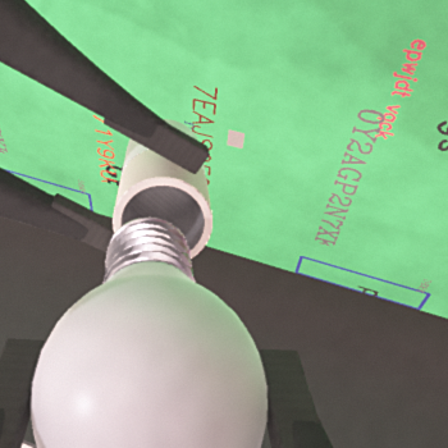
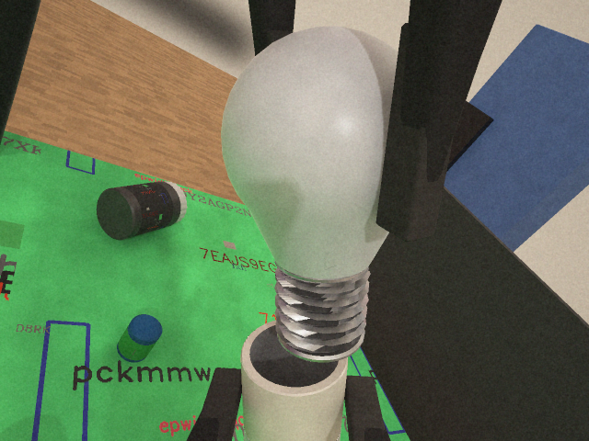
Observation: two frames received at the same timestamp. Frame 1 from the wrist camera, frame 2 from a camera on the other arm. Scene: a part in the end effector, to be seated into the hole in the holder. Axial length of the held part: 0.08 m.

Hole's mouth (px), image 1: (162, 223)
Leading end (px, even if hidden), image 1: (148, 252)
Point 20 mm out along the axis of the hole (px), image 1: (162, 257)
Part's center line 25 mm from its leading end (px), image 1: (149, 302)
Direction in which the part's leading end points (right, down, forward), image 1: [-0.03, -0.32, 0.95]
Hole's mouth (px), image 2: (294, 351)
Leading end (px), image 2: (319, 333)
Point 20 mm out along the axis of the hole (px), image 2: (296, 295)
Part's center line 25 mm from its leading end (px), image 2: (322, 256)
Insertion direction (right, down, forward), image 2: [-0.02, 0.92, 0.40]
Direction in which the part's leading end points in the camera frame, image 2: [0.00, 0.93, 0.37]
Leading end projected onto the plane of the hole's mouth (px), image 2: (318, 353)
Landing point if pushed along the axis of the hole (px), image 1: (149, 239)
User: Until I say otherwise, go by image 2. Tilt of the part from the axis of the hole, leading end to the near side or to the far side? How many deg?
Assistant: Near side, 2°
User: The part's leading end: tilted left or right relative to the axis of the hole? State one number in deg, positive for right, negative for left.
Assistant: 1
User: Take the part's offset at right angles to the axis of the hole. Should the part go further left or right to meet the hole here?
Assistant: left
